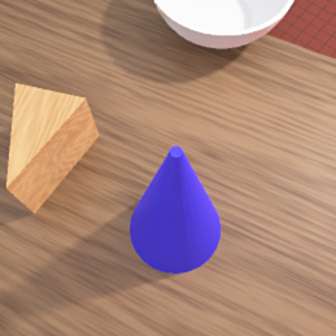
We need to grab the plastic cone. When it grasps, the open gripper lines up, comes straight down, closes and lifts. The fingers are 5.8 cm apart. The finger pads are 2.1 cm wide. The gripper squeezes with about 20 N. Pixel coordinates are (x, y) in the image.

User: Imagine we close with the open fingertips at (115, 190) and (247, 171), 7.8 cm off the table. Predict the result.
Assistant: It's held firmly, and lifts cleanly.
